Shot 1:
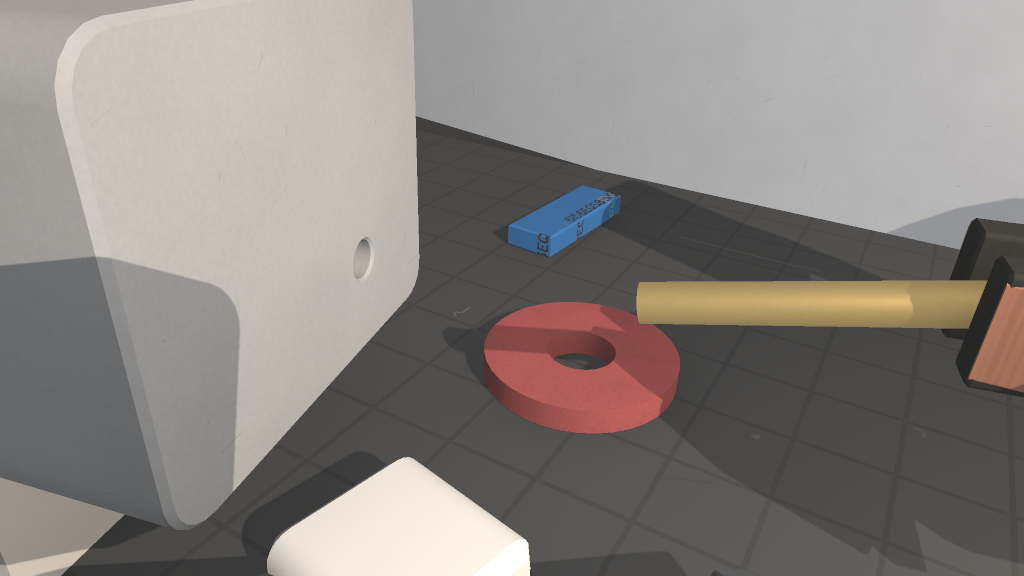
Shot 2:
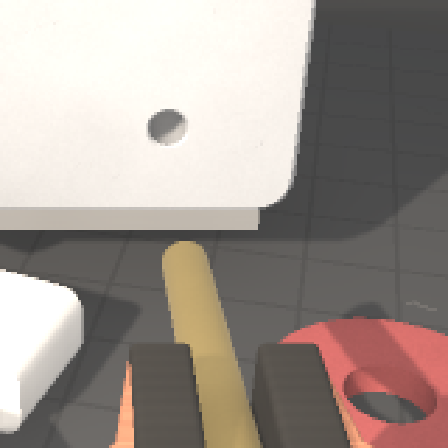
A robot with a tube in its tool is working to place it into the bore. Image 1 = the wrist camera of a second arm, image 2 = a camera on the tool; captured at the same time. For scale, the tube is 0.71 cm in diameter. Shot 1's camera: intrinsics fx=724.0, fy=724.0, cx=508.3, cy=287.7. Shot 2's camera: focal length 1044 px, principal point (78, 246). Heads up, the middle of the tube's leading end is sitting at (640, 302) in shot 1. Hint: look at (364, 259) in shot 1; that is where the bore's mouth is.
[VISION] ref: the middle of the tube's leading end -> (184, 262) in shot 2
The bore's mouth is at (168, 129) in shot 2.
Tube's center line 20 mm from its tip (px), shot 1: (765, 303)
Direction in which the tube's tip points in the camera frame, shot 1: [-0.94, 0.00, 0.34]
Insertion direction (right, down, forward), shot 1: [-0.96, -0.17, 0.24]
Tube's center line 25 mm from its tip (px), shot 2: (200, 328)
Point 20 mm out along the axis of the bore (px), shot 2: (176, 175)
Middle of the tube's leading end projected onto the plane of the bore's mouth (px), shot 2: (162, 120)
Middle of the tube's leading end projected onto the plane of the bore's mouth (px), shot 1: (360, 253)

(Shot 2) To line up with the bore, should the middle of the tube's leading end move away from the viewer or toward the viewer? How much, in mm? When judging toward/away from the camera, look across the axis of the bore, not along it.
2.1 mm away

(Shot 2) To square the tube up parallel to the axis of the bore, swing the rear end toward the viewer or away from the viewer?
Away

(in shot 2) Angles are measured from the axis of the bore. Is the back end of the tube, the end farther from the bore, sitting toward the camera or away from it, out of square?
Toward the camera

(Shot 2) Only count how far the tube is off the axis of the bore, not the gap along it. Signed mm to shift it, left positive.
-0.9 mm

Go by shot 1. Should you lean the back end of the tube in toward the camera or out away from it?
away

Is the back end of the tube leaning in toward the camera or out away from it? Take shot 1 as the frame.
toward
